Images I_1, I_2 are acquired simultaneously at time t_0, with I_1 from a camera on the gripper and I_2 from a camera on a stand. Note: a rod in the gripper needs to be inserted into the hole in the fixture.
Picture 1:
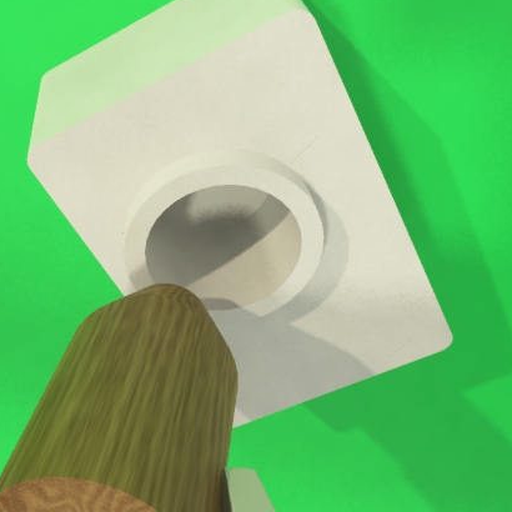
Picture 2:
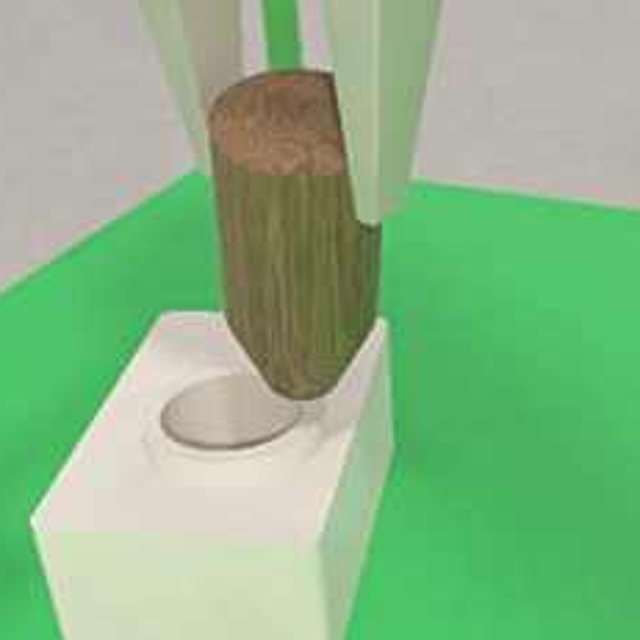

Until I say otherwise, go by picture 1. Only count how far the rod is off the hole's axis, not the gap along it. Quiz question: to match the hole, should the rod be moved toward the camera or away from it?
Toward it

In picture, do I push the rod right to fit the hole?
Yes

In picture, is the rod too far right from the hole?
No

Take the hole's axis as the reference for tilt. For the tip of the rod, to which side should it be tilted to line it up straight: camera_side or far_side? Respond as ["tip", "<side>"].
["tip", "camera_side"]

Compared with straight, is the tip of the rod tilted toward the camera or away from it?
The tip is tilted 12° away from the camera.
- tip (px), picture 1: (168, 319)
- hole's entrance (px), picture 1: (223, 251)
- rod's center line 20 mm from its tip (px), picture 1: (149, 378)
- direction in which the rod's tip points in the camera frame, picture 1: [0.25, -0.39, 0.89]
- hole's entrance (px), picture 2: (232, 410)
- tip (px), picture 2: (302, 372)
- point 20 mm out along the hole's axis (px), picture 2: (220, 326)
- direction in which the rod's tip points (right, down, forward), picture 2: [-0.04, 0.59, 0.80]
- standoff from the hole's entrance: 7.6 mm
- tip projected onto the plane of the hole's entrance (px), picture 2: (305, 403)
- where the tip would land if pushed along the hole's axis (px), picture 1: (165, 294)

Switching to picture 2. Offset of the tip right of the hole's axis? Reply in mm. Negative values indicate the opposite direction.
15.7

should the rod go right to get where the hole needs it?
no
